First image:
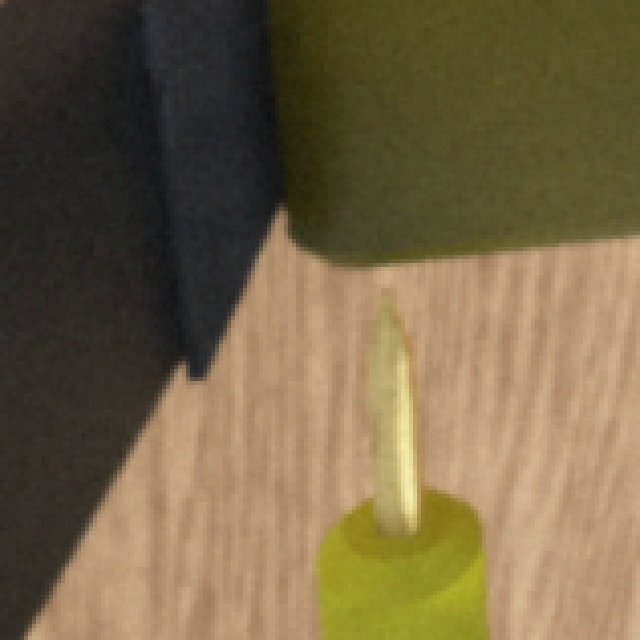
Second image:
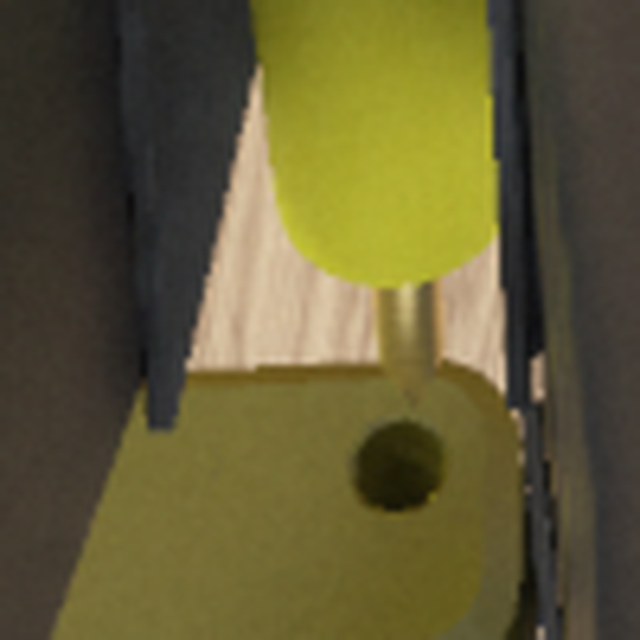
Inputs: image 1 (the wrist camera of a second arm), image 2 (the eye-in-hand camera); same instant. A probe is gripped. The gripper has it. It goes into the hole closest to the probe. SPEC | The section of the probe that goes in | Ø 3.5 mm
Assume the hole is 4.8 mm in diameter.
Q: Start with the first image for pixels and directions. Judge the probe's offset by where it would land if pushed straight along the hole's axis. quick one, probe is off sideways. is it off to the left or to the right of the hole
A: to the left

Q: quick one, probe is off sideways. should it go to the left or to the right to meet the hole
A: to the right

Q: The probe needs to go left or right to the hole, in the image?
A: Right

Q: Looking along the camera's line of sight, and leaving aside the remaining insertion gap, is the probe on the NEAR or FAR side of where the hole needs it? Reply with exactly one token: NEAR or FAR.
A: FAR

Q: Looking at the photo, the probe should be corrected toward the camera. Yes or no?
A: Yes

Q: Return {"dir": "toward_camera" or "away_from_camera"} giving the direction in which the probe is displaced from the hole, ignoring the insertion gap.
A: {"dir": "away_from_camera"}

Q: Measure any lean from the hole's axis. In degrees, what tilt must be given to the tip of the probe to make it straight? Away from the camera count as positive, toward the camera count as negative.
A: +7°

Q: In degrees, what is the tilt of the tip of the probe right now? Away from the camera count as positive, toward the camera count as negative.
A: -7°
